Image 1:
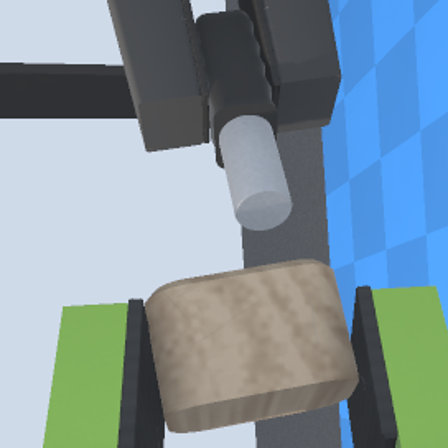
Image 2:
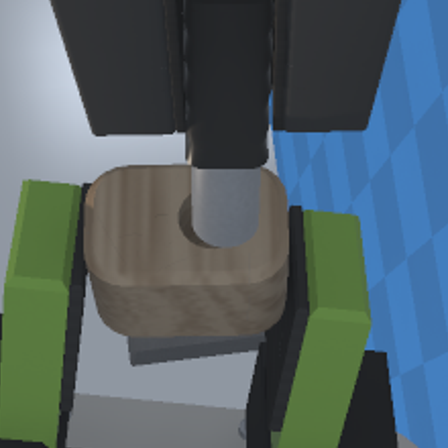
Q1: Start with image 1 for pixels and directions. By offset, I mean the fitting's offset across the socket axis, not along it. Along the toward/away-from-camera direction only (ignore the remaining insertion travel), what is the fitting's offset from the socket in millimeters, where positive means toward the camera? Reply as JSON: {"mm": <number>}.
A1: {"mm": 5.6}

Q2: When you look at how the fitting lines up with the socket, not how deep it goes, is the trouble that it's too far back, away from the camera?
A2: No

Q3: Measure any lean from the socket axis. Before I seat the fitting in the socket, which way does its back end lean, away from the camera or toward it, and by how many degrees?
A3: Away from the camera, by 16 degrees.

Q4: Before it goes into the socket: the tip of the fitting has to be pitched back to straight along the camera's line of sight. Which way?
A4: Away from the lens

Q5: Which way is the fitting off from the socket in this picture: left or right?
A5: right

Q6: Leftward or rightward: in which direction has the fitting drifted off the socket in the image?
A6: Rightward
